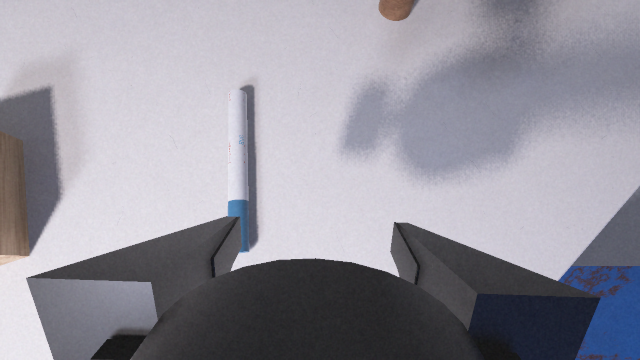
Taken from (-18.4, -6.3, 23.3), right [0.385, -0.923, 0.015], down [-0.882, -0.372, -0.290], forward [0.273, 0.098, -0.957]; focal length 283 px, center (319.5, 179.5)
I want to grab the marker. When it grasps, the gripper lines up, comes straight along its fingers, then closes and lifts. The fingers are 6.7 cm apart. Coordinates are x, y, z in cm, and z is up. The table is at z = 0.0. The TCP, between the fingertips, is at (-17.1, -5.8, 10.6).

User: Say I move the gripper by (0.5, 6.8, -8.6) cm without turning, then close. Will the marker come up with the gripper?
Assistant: No

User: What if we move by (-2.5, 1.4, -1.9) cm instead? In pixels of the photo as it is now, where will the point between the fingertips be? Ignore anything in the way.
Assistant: (270, 274)

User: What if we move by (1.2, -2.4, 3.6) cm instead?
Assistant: (399, 217)

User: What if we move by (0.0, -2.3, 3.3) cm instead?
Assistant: (383, 251)

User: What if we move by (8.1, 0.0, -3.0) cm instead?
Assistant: (366, 118)
